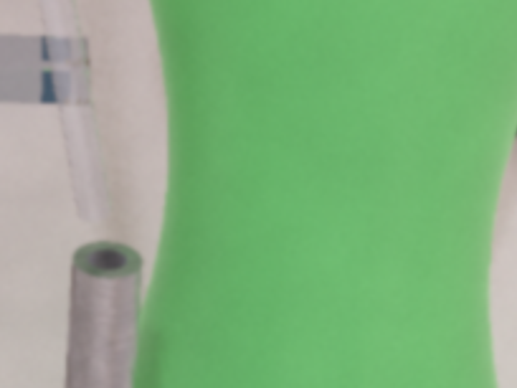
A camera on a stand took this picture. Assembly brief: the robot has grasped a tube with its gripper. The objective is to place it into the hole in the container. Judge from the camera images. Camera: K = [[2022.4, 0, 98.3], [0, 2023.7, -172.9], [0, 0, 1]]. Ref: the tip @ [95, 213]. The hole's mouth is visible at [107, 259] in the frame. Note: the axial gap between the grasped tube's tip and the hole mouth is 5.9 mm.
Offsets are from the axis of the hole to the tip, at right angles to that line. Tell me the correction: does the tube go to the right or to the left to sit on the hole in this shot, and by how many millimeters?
To the right, 2.1 millimeters
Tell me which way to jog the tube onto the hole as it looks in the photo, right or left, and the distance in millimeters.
Right, 2.1 millimeters
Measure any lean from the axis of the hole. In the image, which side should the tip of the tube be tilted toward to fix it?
Left
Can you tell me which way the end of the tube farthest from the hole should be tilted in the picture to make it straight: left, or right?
Right
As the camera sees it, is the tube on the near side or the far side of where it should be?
the far side
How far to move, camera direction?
2.4 mm toward the camera.
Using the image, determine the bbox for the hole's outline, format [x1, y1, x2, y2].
[87, 249, 127, 270]
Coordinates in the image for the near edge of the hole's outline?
[106, 270]
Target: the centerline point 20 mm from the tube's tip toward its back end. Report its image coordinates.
[72, 86]
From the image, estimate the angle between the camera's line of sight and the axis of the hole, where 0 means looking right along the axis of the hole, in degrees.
59
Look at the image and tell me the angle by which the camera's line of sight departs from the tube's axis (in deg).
62
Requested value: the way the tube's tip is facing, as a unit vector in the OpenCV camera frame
[0.16, 0.94, 0.30]
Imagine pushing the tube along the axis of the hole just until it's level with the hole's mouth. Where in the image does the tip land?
[93, 249]
